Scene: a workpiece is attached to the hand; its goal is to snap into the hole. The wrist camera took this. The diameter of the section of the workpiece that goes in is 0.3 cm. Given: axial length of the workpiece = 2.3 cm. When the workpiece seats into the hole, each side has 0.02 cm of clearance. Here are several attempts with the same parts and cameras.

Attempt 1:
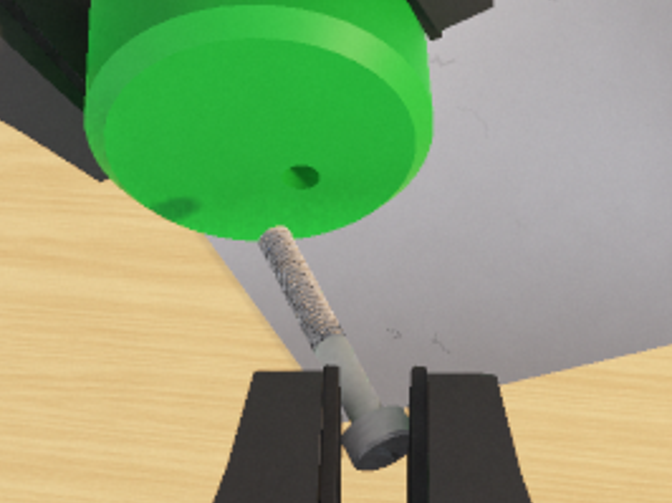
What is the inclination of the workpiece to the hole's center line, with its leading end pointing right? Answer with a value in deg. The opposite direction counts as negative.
-22

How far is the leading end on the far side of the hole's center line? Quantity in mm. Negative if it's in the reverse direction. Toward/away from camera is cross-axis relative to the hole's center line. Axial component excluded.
-1

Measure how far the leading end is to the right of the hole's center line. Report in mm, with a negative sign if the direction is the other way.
-3
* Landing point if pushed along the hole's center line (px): (272, 173)
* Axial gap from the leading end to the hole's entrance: 7 mm

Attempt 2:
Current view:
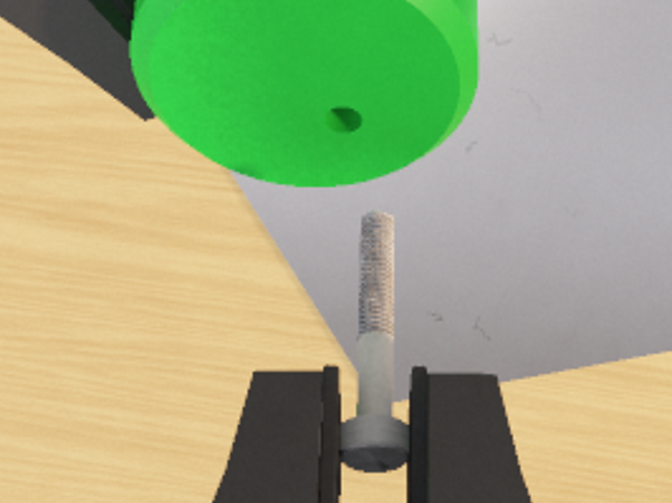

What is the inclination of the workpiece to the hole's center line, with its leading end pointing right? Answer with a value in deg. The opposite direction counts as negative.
0

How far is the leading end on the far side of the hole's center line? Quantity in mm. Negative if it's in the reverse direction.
1

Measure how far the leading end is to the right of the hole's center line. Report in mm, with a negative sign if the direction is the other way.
3
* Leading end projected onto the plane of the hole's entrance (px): (378, 132)
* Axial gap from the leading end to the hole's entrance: 10 mm

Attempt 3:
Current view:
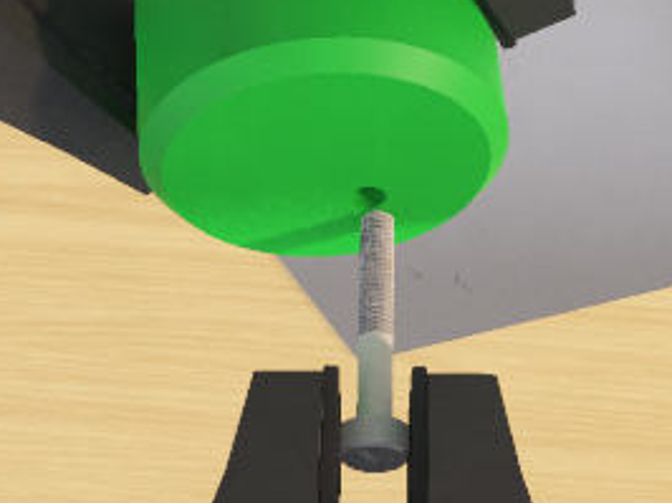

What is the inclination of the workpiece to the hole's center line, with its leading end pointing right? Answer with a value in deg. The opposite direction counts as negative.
5

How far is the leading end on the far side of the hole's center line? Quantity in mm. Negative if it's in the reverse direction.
3

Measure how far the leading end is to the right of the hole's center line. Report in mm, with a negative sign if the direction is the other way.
1
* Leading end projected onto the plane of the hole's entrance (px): (377, 216)
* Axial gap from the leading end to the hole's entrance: 0 mm

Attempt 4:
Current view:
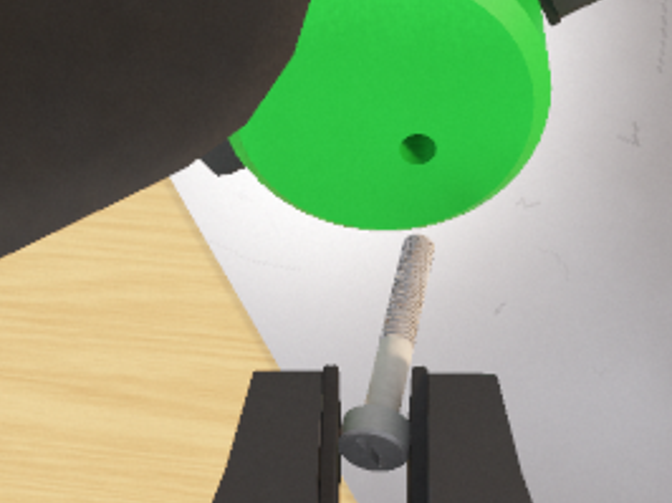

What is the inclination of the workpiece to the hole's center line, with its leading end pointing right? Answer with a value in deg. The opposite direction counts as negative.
10

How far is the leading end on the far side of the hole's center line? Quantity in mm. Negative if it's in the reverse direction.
3
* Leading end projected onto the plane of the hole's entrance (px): (417, 178)
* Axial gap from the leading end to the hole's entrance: 9 mm

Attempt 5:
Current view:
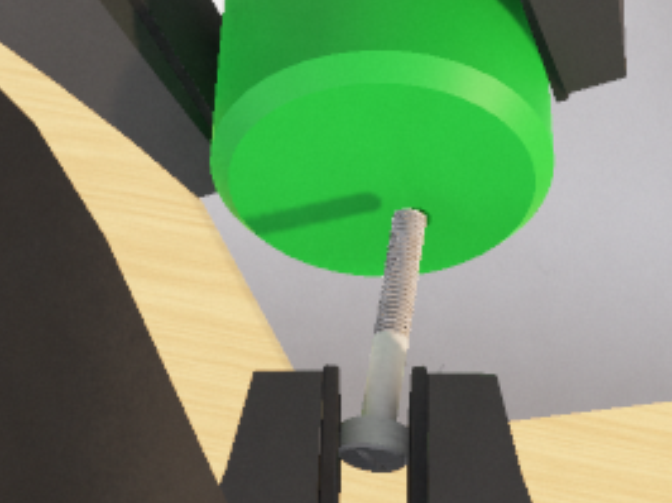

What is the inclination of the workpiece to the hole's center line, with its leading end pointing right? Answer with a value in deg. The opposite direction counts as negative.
7

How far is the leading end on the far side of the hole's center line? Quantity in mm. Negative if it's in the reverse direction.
-4

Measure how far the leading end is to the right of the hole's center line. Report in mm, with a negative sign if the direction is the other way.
0
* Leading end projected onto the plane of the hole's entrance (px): (409, 193)
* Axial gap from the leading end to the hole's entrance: 3 mm
